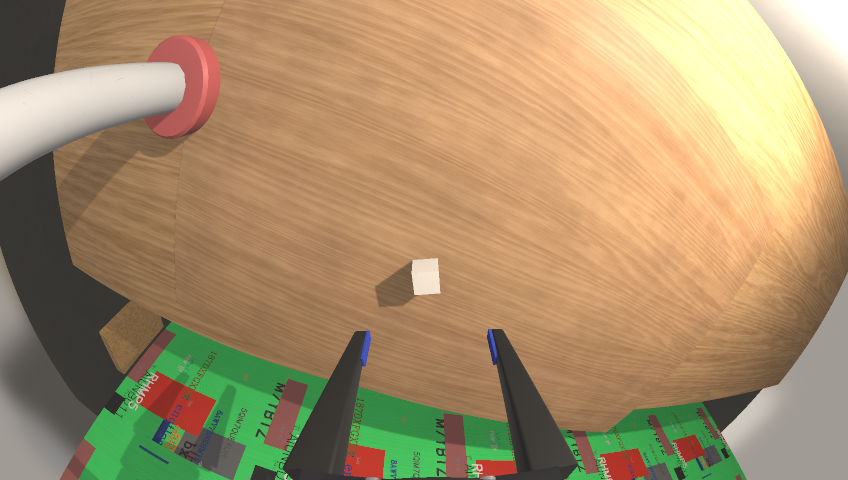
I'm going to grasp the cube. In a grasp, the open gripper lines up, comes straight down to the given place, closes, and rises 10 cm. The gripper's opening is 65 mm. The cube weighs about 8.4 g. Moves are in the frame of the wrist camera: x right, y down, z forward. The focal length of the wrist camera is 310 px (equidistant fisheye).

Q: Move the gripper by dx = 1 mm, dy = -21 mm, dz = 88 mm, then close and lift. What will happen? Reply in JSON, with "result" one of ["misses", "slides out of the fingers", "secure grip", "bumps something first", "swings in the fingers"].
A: {"result": "secure grip"}
